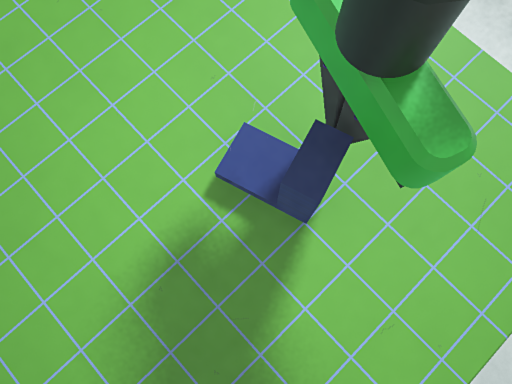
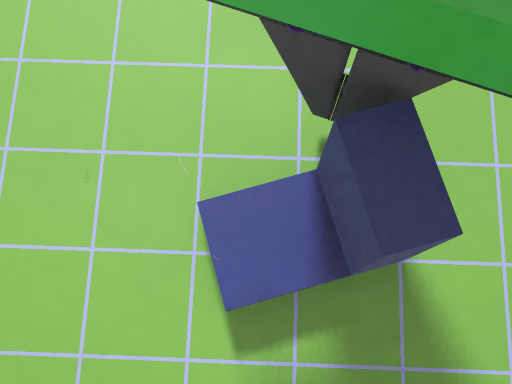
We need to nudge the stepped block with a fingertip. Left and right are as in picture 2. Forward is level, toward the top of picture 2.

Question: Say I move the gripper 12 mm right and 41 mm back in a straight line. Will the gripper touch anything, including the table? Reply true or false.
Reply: true
